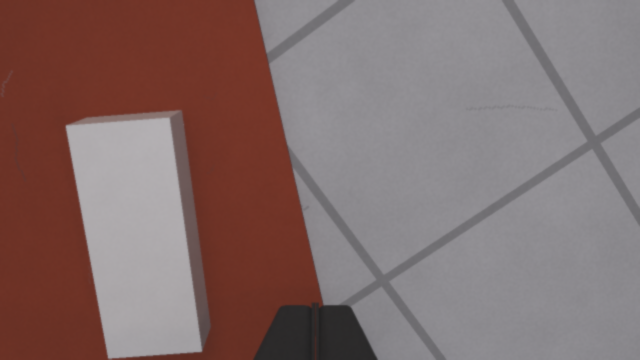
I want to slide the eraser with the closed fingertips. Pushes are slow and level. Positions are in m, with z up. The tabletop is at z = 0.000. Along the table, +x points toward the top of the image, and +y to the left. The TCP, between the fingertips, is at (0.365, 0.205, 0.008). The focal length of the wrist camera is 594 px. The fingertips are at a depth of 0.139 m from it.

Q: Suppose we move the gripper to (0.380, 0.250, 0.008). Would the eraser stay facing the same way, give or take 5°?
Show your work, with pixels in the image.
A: The push goes from (315, 317) to (116, 257).
In the image, it goes mostly left.
The center of mass is at (144, 235).
The push's line passes below the center of mass.
Pushing left, below the center of mass, turns it clockwise.
Answer: No.

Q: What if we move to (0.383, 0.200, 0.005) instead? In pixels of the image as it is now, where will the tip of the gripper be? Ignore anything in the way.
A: (337, 239)

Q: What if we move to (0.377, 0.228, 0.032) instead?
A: (193, 318)

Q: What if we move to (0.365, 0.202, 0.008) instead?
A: (325, 317)

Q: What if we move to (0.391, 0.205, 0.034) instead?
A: (315, 254)
